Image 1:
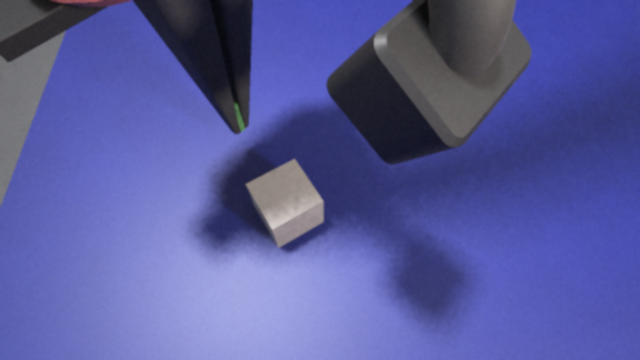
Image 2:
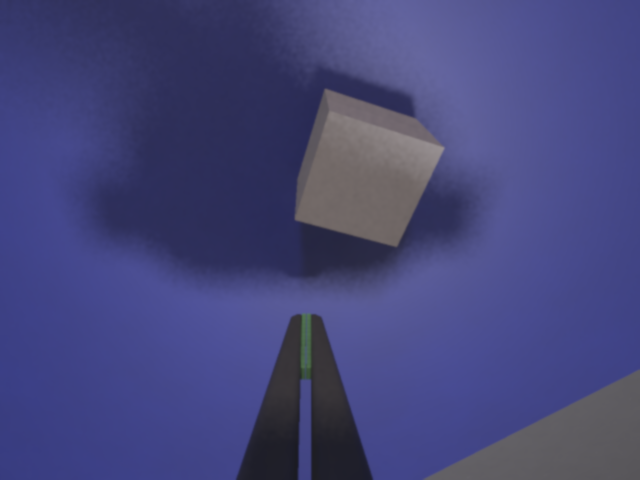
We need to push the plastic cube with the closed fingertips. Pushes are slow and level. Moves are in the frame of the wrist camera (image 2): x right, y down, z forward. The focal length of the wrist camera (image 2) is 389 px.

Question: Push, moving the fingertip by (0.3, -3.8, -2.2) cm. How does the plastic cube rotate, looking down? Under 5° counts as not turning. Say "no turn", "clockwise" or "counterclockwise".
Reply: clockwise

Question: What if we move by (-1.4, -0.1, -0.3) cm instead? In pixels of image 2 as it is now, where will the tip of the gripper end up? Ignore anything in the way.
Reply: (261, 317)

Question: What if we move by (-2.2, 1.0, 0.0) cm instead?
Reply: (237, 351)

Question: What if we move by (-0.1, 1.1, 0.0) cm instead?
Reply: (302, 351)

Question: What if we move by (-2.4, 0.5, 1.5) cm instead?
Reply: (239, 325)

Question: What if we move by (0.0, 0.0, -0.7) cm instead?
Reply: (305, 323)

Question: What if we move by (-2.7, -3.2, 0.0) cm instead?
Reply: (221, 219)
